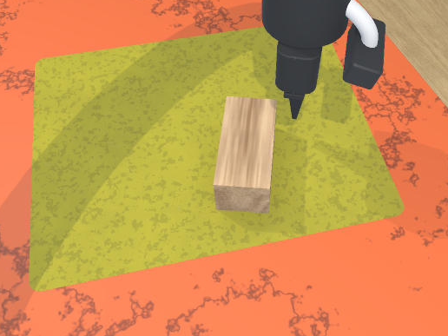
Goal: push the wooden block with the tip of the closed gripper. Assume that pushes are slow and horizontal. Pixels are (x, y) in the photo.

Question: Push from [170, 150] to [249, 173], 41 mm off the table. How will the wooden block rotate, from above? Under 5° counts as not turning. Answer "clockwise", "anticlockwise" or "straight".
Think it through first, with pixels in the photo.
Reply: In the photo, it goes mostly right.
The center of mass is at [247, 153]. Projected to the push's height, it's at [247, 143].
The push's line passes below the center of mass.
Pushing right, below the center of mass, turns it counterclockwise.
Answer: anticlockwise
